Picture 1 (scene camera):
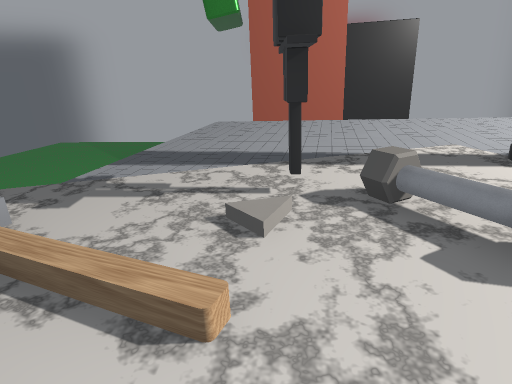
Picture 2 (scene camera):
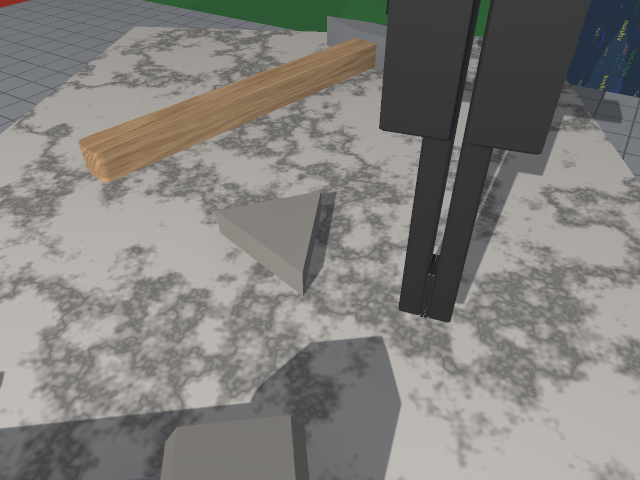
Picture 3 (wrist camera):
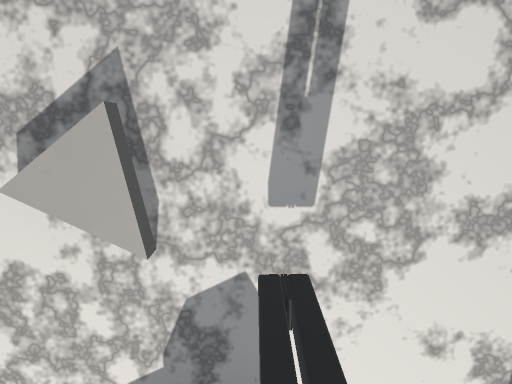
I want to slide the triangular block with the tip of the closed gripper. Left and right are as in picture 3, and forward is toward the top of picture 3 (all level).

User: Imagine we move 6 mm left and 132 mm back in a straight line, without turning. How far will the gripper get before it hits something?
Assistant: About 78 mm
